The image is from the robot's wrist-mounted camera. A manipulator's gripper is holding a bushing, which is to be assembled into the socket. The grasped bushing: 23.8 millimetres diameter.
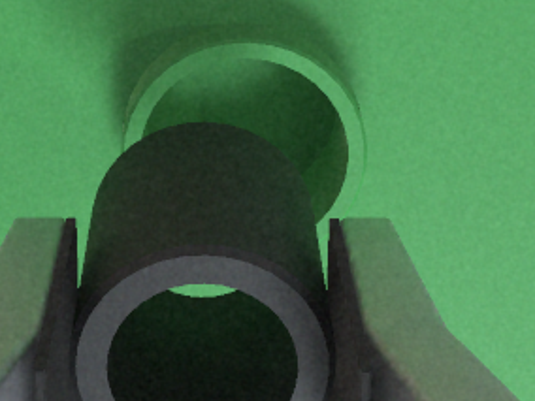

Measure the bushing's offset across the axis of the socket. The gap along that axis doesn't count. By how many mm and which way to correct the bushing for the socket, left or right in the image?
4.8 mm right
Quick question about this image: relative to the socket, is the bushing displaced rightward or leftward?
It's displaced leftward.
